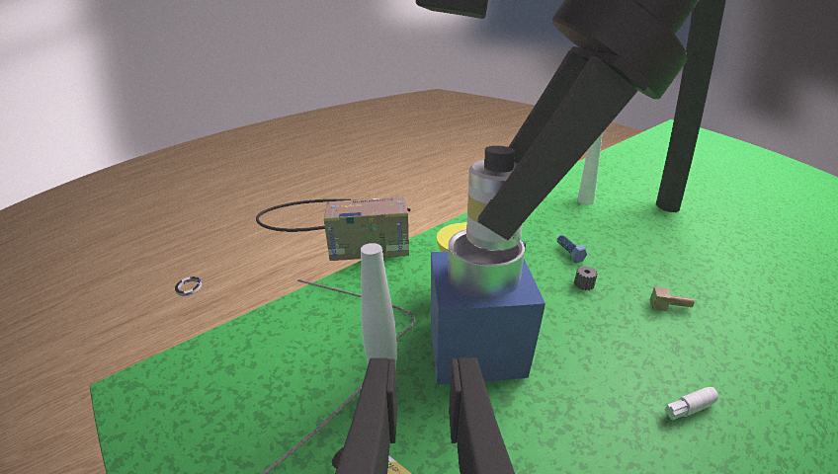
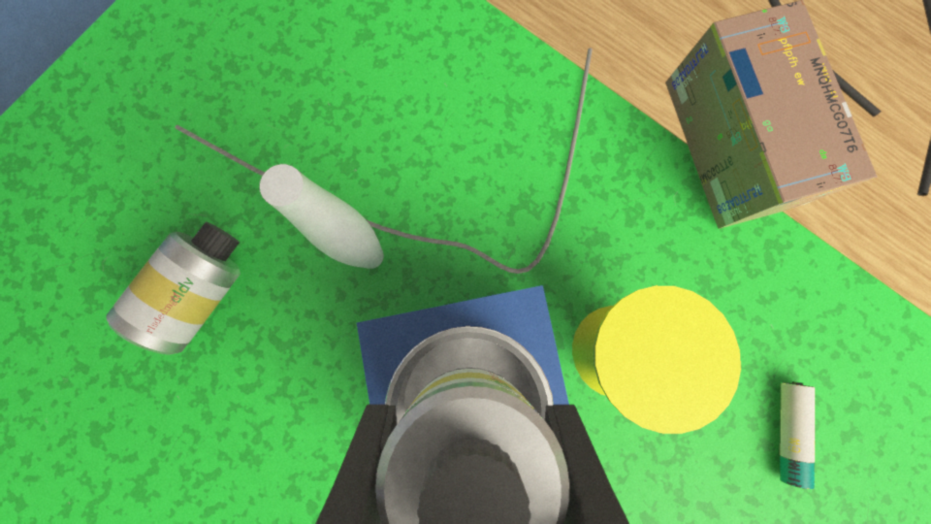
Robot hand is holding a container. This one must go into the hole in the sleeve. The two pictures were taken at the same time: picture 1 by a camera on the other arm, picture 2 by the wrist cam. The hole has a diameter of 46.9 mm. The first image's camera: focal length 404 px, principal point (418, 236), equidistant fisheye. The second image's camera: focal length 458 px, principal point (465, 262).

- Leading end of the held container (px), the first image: (493, 238)
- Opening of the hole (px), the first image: (486, 244)
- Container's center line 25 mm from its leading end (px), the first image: (496, 206)
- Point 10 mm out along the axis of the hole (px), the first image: (487, 232)
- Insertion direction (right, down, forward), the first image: [0.01, 0.87, 0.49]
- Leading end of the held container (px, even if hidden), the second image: (469, 430)
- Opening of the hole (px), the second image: (469, 412)
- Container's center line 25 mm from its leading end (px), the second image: (470, 452)
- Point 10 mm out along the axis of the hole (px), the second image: (469, 418)
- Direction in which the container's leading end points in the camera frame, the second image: [0.00, 0.15, 0.99]
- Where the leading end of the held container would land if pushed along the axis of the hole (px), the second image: (469, 427)
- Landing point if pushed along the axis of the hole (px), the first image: (492, 244)

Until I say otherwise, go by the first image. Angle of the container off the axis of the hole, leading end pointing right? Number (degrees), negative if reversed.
0

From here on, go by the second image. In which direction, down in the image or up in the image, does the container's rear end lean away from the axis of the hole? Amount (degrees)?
0 degrees
